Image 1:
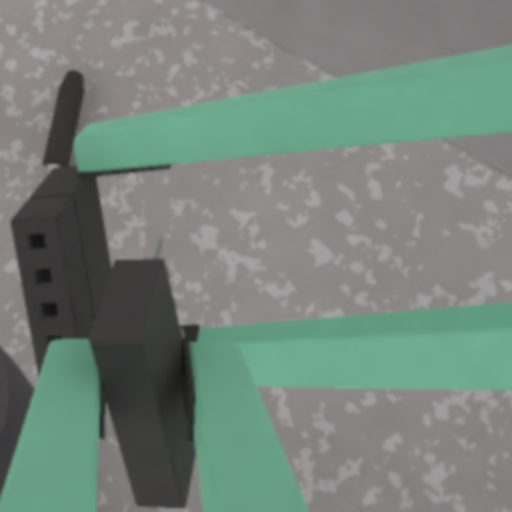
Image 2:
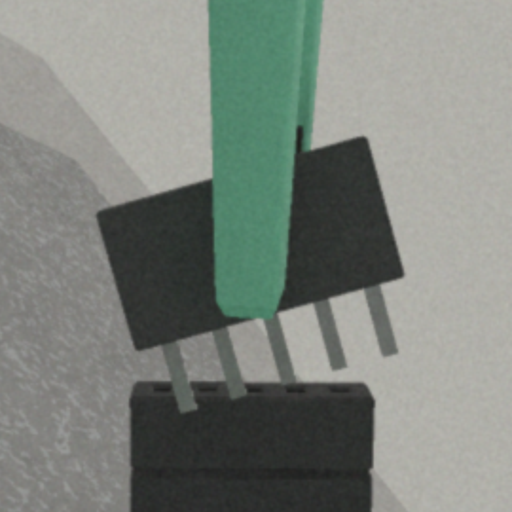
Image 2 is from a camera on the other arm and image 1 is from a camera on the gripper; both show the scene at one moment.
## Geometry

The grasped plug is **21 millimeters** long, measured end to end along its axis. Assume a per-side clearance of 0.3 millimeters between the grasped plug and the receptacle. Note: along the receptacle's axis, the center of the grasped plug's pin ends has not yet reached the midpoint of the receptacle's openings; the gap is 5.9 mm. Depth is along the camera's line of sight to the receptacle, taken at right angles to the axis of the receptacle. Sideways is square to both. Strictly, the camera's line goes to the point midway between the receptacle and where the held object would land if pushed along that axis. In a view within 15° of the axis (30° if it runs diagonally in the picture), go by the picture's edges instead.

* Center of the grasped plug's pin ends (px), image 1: (170, 301)
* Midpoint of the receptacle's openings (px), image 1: (49, 310)
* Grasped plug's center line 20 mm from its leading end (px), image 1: (140, 421)
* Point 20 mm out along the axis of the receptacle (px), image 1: (6, 383)
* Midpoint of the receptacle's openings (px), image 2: (251, 388)
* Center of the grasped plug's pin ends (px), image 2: (288, 381)
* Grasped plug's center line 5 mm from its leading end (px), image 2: (275, 332)
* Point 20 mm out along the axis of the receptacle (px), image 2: (253, 214)
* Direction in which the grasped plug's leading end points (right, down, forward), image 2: [0.27, 0.96, 0.07]
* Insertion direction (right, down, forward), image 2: [-0.01, 0.99, 0.15]
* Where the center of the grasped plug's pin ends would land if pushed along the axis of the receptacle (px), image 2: (287, 440)
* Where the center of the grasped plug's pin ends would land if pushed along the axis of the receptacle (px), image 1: (177, 282)

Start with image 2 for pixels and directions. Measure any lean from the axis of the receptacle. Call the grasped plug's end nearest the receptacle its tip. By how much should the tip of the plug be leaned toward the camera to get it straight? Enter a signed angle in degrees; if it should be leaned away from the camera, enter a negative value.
-3°

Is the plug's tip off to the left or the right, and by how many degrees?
The right, 16°

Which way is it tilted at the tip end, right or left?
right

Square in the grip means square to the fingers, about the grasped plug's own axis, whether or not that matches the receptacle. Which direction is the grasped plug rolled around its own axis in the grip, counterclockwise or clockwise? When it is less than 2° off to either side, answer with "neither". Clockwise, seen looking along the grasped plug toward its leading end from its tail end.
Counterclockwise

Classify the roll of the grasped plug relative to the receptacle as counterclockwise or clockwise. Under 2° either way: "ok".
ok

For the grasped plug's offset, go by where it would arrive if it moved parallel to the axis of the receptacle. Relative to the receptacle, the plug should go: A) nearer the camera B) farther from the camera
B
